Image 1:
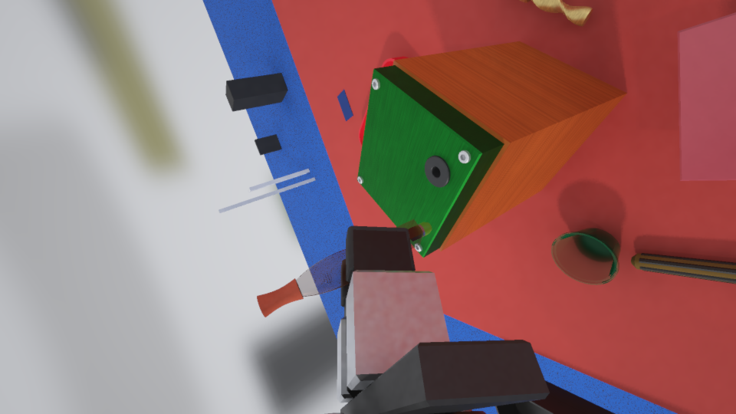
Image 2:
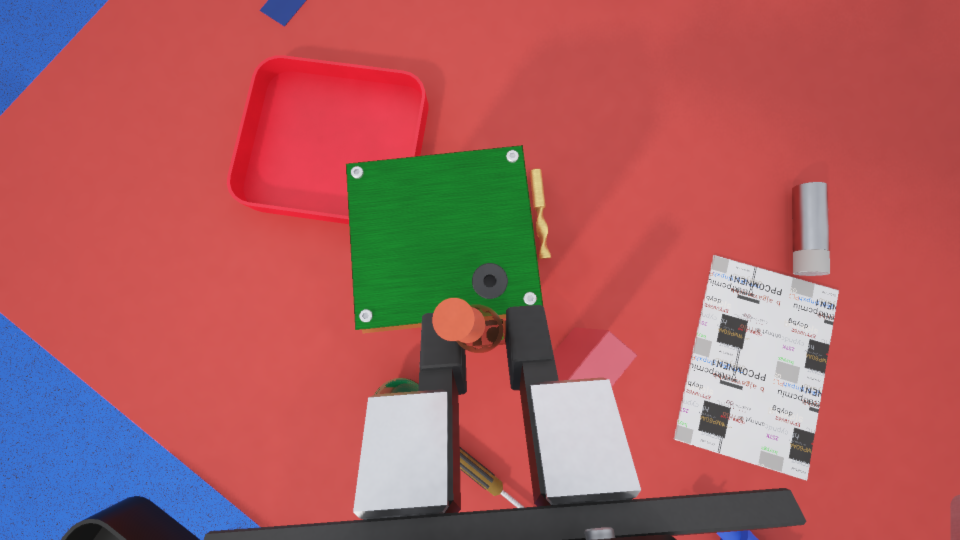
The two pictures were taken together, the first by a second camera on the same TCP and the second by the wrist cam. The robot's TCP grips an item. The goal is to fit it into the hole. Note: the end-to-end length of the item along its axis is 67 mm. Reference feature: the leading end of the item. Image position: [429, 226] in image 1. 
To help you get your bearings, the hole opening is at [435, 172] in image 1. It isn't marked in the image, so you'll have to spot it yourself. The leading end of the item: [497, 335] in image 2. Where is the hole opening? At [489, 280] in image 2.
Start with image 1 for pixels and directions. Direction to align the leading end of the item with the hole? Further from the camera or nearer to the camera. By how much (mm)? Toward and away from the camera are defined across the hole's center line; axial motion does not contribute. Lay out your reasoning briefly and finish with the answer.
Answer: Tip at [429, 226], hole at [435, 172]
Gap along the axis ≈ 24.6 mm
Pushed straight in, it lands at [470, 204]
Its miss has a component of 16.3 px nearer to the camera
Scale that way ≈ 1.59 px/mm
Offset = 16.3 / 1.59 = 10.3 mm
Answer: Further, 10.3 mm
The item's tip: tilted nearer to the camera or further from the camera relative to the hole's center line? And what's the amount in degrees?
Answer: Nearer, 10 degrees
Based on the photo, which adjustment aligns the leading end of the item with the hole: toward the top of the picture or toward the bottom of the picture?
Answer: Up
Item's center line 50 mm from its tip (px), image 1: [309, 283]
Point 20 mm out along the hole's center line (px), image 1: [403, 185]
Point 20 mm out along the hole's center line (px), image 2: [490, 274]
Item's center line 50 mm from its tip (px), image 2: [470, 325]
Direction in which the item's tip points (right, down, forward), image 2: [0.16, 0.22, 0.96]
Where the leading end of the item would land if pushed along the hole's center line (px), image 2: [494, 333]
